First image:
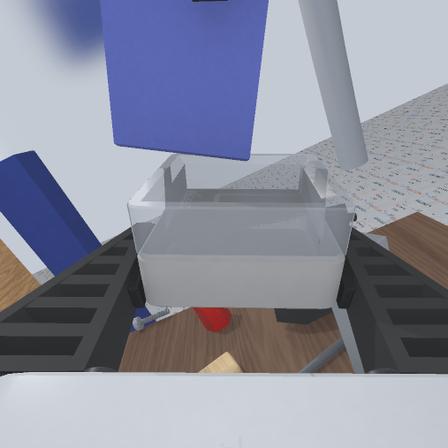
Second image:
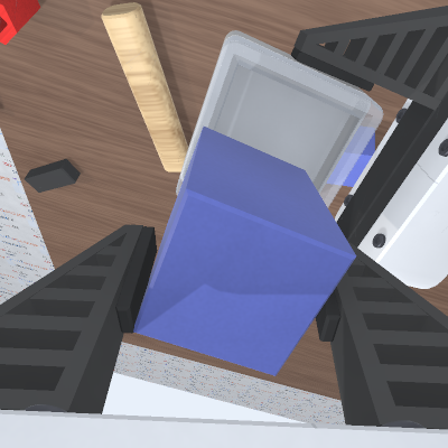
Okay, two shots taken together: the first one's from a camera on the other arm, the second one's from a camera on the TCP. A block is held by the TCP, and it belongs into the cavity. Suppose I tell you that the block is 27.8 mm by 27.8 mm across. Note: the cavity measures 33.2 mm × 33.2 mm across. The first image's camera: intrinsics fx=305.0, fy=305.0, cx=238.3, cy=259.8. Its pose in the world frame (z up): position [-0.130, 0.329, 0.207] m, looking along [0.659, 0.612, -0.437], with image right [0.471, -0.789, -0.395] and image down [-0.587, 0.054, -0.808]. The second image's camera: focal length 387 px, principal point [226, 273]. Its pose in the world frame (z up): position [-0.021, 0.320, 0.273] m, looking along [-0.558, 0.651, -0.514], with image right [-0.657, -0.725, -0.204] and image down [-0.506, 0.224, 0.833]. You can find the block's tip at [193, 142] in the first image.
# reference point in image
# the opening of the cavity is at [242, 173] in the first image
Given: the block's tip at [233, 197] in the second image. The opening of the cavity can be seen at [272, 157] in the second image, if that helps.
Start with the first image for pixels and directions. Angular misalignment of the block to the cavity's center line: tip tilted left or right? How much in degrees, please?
6.0° left
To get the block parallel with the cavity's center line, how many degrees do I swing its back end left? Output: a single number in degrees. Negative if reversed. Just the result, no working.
6.0
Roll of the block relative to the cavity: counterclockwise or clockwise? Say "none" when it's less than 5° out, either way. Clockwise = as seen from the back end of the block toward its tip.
none
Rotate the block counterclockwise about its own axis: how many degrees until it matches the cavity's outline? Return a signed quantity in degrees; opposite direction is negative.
1.4
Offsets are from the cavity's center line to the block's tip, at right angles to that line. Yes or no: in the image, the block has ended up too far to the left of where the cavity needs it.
Yes
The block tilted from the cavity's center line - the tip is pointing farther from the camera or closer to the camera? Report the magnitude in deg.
0.6° closer
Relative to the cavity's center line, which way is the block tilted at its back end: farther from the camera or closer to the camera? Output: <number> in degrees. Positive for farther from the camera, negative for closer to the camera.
0.6
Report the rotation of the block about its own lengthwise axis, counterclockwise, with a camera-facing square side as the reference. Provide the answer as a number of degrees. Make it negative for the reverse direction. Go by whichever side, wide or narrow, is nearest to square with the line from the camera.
-9.5
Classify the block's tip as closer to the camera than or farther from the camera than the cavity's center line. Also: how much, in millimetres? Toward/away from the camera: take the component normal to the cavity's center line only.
7.4 mm farther
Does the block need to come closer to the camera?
Yes.
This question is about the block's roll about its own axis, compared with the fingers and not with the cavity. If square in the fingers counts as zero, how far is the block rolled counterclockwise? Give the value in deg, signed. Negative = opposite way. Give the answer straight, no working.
-20.9
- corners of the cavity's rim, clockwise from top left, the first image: [184, 156], [301, 157], [329, 199], [153, 197]
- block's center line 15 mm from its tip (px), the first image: [195, 70]
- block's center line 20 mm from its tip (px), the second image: [234, 228]
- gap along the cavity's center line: 5.7 mm
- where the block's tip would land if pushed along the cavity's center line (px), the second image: [233, 188]
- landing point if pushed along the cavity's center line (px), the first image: [195, 166]
